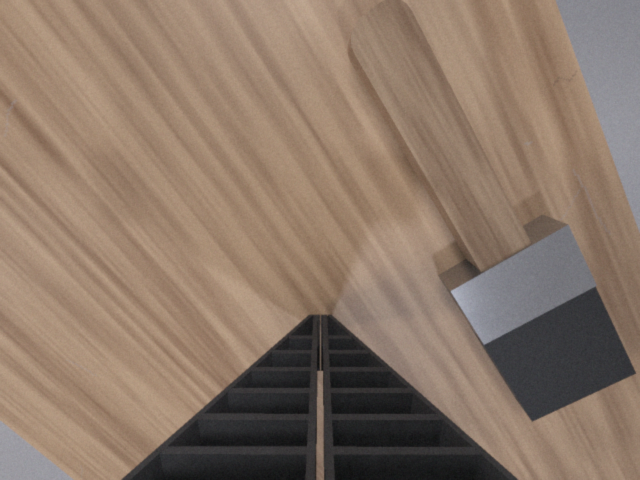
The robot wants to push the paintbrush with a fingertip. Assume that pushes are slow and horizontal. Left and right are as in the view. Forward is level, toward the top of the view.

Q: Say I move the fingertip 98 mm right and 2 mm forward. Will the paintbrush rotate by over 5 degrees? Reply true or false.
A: true

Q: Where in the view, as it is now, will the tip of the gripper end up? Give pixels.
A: (578, 322)
